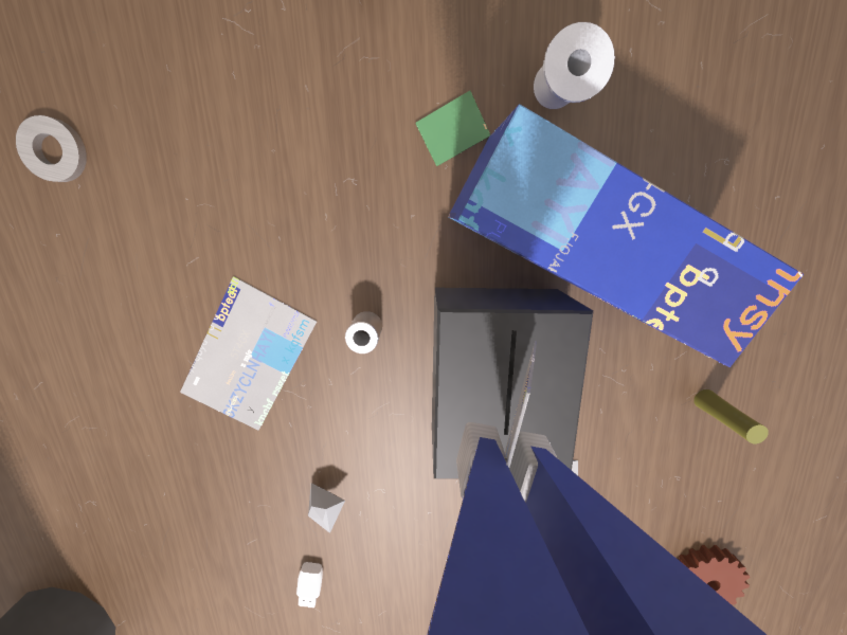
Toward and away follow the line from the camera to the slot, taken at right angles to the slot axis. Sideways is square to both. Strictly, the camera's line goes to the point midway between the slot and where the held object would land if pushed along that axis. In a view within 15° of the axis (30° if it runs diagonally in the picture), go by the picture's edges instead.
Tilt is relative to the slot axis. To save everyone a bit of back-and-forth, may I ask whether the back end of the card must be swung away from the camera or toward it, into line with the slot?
Away
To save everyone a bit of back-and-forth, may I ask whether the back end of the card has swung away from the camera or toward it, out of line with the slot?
Toward
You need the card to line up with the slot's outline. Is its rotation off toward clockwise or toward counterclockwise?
It's off toward clockwise.
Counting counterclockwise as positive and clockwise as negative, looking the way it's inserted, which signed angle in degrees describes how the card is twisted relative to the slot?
-11°
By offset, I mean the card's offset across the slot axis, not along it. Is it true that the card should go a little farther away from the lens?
No
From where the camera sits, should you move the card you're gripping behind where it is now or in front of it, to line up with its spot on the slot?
In front
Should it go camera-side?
Yes.
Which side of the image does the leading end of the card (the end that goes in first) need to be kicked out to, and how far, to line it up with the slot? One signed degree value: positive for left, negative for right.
11°
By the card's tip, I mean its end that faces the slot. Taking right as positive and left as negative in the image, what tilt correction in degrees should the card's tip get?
-11°
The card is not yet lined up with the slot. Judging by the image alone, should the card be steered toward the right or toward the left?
Toward the left
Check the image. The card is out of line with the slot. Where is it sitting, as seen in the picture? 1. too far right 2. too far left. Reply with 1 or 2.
1
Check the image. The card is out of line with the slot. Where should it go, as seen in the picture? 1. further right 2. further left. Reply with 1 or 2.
2
